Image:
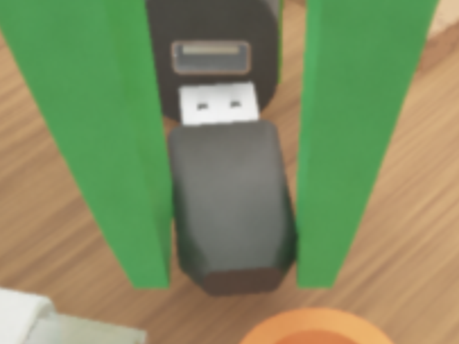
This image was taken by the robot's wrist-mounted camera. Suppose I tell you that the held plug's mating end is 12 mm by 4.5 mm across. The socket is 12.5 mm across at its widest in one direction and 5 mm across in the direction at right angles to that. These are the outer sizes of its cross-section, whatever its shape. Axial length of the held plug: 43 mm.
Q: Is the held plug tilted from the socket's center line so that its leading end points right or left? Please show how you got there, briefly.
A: Leading end at [216, 96]
30 mm back along its center line: [233, 219]
If it were straight, that would be at [211, 220]
The difference has a component of 22.5 px right
At about 6.79 px/mm, that's 22.5 / 6.79 = 3.3 mm
Its tail end leans asin(3.3 / 30) = 6° that way, so its leading end points left
=> Left
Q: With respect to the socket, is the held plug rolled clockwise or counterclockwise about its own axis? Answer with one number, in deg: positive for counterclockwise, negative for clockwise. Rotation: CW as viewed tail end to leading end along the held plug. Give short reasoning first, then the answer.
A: Across its leading end, its midline runs from [180, 99] to [252, 94]
Matched to the socket, that would run from [180, 99] to [252, 94]
So it's rolled about 0°
=> 0
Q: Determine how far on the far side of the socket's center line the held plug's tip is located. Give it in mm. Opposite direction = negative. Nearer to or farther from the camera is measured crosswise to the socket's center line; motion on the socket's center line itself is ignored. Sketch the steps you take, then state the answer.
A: Leading end at [216, 96], socket at [211, 57]
Gap along the axis ≈ 11.1 mm
Pushed straight in, it lands at [218, 57]
Its miss has a component of 0.8 px toward the camera
Scale that way ≈ 5.31 px/mm
Offset = 0.8 / 5.31 = 0.2 mm
=> -0.2
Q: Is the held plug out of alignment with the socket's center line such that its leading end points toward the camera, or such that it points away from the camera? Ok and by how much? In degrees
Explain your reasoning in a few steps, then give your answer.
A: Leading end at [216, 96]
30 mm back along its center line: [233, 219]
If it were straight, that would be at [211, 220]
The difference has a component of 2.4 px toward the camera
At about 5.22 px/mm, that's 2.4 / 5.22 = 0.5 mm
Its tail end leans asin(0.5 / 30) = 1° that way, so its leading end points away from the camera
=> Away, 1°
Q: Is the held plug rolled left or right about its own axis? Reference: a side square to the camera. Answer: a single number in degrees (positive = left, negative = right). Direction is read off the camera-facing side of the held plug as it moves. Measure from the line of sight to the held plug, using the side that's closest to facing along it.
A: -5
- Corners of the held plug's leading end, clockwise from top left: [179, 86], [252, 82], [252, 106], [181, 111]
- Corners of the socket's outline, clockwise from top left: [173, 44], [247, 44], [247, 70], [176, 70]
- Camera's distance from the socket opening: 17.1 cm
